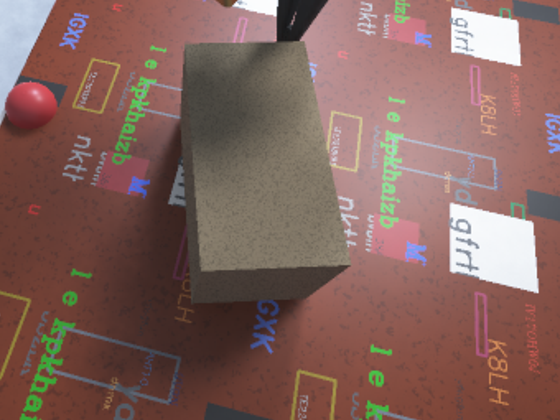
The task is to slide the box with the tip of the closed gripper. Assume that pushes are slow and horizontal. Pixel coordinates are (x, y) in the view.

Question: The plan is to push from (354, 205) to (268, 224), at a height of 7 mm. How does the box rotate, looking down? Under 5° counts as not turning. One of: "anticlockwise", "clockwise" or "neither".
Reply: clockwise
